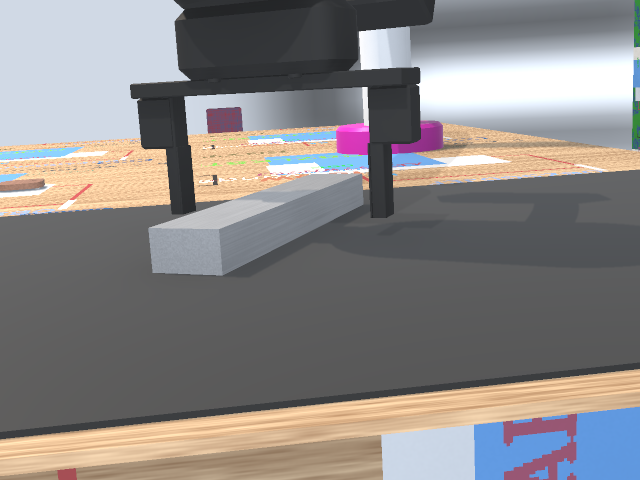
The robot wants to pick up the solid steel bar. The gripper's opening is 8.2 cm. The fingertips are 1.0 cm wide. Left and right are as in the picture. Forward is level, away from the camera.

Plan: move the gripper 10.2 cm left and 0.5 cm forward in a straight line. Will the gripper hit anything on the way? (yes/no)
yes
